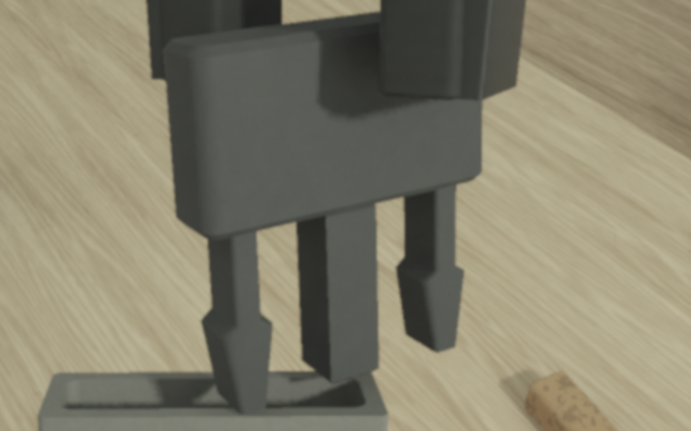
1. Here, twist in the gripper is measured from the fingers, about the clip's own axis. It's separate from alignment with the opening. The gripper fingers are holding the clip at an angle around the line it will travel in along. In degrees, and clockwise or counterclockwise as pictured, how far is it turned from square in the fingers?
32 degrees, clockwise
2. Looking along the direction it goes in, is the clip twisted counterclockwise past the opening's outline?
Yes.
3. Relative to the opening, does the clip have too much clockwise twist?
No.
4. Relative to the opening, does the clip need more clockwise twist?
Yes.
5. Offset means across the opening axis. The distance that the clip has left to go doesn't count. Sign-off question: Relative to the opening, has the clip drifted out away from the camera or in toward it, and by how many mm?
Out away from the camera, 5 mm
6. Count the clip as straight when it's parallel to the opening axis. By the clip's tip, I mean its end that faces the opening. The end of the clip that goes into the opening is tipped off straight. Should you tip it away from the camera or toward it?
toward
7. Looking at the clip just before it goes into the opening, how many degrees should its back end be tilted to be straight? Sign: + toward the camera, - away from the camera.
-5°
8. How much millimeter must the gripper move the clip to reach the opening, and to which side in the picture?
16 mm to the left
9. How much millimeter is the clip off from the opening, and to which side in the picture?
16 mm to the right
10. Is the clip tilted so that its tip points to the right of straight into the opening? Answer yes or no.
yes
